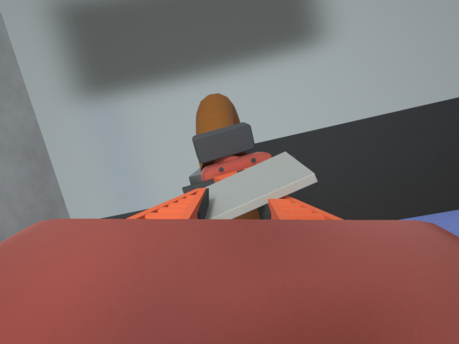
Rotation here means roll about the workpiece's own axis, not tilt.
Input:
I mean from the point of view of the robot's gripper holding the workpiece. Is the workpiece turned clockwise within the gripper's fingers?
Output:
No
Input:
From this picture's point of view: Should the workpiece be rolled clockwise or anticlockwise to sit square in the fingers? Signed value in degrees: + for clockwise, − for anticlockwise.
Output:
24.7
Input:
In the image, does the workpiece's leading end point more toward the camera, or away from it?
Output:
Away
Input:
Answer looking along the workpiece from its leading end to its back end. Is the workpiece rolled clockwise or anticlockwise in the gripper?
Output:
Clockwise
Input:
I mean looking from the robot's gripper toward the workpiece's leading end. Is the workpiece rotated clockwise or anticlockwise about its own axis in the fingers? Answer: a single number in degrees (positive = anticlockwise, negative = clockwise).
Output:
24.7
